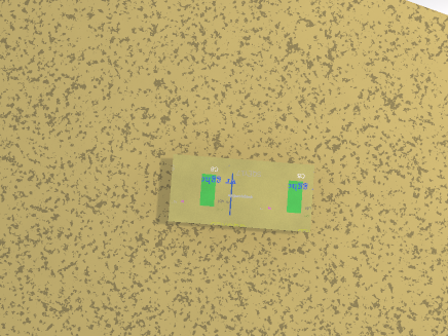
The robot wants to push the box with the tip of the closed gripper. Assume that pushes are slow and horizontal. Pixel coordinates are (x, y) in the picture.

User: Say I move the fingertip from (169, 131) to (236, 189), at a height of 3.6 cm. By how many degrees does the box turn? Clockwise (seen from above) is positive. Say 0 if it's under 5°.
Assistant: -18
